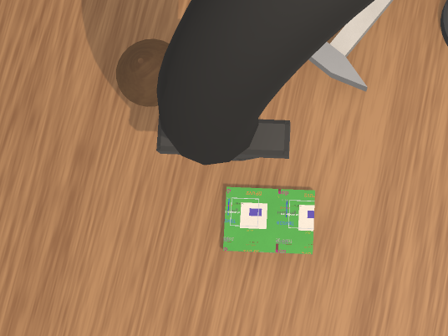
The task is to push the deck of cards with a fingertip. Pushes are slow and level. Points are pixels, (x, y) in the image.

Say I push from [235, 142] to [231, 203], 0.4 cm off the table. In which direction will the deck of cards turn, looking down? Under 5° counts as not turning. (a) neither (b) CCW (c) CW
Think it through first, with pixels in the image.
In the image, it goes mostly down.
The center of mass is at [269, 220].
The push's line passes left of the center of mass.
Pushing down, left of the center of mass, turns it counterclockwise.
Answer: b
